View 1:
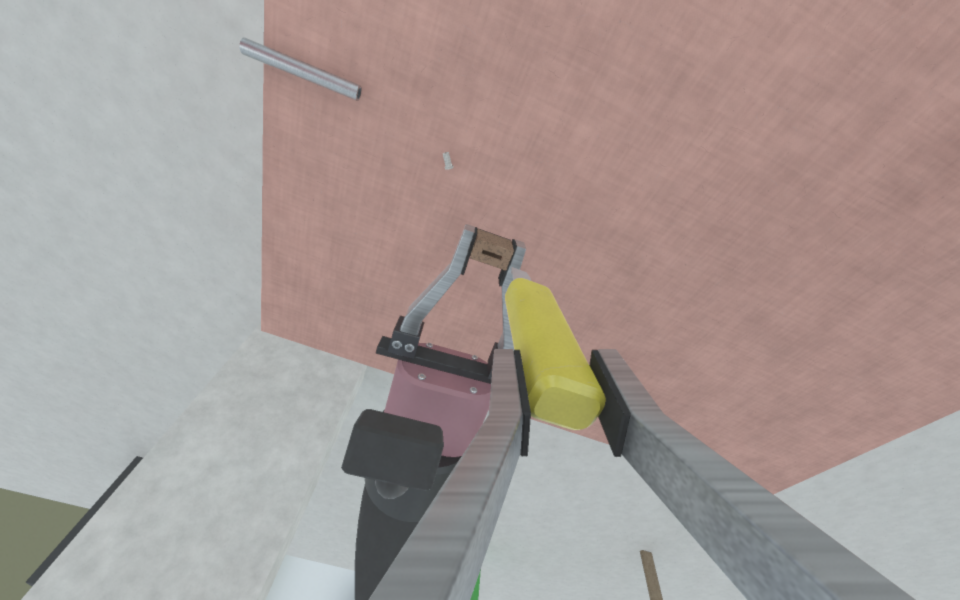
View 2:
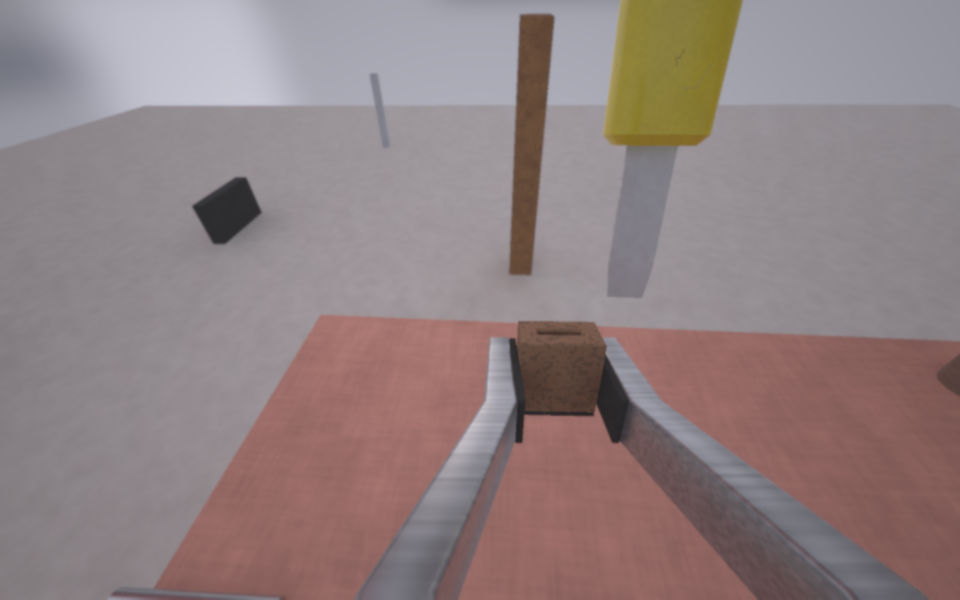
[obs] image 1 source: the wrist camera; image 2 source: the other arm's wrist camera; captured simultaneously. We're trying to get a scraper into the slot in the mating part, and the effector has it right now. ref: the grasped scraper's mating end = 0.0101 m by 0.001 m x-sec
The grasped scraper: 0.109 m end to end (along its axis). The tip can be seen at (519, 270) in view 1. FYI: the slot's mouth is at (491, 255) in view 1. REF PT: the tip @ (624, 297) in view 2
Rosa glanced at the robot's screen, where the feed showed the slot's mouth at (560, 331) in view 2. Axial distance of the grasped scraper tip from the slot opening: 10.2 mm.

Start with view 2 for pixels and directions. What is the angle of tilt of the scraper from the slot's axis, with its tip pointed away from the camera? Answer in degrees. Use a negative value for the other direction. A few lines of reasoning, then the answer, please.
Tip at (624, 297)
50 mm back along its center line: (668, 57)
If it were straight, that would be at (672, 55)
The difference has a component of 1.9 px farther from the camera
At about 0.99 px/mm, that's 1.9 / 0.99 = 1.9 mm
Its tail end leans asin(1.9 / 50) = 2° that way, so its tip points closer to the camera
Final answer: -2
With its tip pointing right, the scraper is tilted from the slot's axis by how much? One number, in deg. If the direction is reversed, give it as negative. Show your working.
Tip at (624, 297)
50 mm back along its center line: (668, 57)
If it were straight, that would be at (672, 55)
The difference has a component of 2.7 px left
At about 5.83 px/mm, that's 2.7 / 5.83 = 0.5 mm
Its tail end leans asin(0.5 / 50) = 1° that way, so its tip points right
Final answer: 1
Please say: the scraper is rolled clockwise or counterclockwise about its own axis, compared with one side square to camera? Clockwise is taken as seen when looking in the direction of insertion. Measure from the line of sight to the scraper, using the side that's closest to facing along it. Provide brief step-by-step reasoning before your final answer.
Across its tip, its midline runs from (607, 296) to (641, 297)
Square to the camera, that would run from (606, 294) to (642, 299)
So it's rolled about 20° counterclockwise
Final answer: Counterclockwise
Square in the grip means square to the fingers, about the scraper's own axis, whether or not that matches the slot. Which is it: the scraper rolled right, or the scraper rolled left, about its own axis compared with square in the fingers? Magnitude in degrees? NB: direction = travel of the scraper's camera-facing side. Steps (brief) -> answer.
Across its tip, its midline runs from (607, 296) to (641, 297)
Square in the fingers, that would run from (610, 299) to (638, 295)
So it's rolled about 21° left
Final answer: Left, 21 deg
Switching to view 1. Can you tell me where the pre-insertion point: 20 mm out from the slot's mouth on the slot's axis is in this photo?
(492, 267)
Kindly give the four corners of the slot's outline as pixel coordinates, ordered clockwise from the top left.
(482, 249), (502, 256), (500, 260), (481, 253)
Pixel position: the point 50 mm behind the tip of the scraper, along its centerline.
(532, 309)
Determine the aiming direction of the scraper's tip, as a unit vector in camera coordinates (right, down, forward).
[-0.01, -0.39, 0.92]
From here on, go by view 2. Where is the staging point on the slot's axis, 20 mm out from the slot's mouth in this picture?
(568, 259)
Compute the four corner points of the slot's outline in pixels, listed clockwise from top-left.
(537, 329), (581, 329), (583, 334), (538, 333)
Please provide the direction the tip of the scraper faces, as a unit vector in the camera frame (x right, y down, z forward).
[0.00, 0.91, 0.41]
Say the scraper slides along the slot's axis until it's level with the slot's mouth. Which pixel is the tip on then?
(617, 332)
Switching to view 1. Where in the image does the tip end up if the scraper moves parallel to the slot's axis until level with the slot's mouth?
(517, 263)
